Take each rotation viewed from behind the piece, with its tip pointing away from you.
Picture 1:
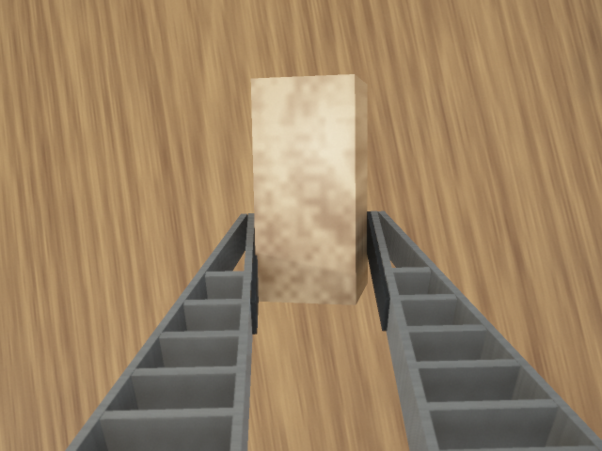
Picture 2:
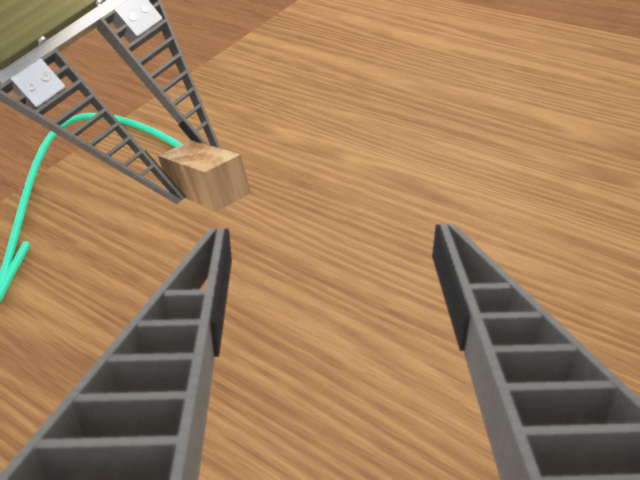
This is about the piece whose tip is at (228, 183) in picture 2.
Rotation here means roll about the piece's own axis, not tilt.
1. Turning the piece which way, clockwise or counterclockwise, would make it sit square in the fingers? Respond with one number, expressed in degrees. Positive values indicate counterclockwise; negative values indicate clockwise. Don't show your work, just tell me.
-14
